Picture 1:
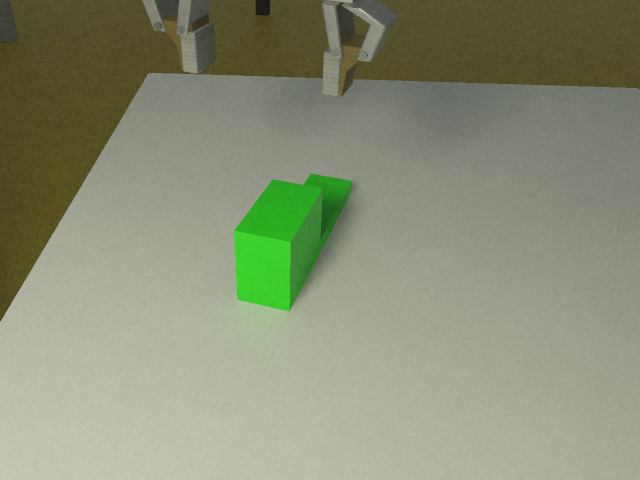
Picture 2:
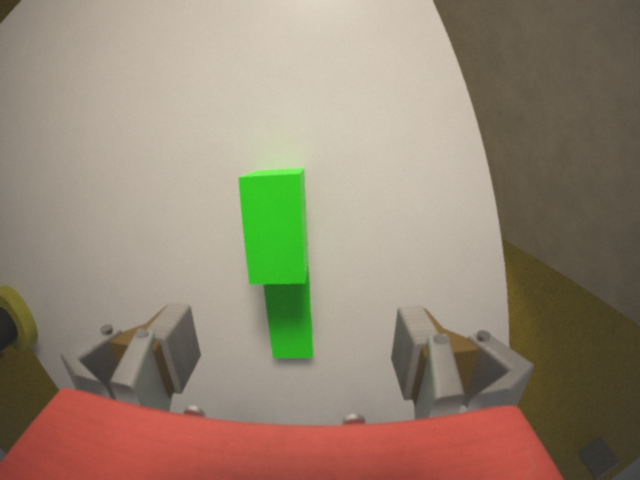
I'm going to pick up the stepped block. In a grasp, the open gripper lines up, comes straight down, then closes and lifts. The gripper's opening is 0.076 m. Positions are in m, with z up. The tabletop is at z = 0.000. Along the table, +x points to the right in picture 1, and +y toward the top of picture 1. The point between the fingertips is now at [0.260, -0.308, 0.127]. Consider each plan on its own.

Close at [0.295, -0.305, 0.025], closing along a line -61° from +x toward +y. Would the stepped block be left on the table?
Yes.

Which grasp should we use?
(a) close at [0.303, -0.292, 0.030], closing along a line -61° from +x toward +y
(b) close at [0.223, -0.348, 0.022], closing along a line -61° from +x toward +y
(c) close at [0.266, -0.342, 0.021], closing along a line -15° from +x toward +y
(c)

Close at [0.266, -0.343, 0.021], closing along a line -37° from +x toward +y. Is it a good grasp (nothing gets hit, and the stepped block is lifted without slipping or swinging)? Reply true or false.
true

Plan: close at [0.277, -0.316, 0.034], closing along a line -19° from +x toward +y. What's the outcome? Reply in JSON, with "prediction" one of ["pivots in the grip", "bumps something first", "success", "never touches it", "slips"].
{"prediction": "success"}

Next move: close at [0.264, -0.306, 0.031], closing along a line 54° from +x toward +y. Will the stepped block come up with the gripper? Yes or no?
No

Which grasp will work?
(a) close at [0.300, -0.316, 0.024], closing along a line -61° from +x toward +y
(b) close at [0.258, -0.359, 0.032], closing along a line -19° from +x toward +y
(b)

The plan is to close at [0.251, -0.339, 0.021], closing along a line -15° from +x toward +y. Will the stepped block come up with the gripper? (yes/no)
yes

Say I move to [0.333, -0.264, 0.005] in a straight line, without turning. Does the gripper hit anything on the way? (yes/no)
yes

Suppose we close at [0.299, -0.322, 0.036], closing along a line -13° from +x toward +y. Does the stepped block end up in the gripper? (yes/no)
no

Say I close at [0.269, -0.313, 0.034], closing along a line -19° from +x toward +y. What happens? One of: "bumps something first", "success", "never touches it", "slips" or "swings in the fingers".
success
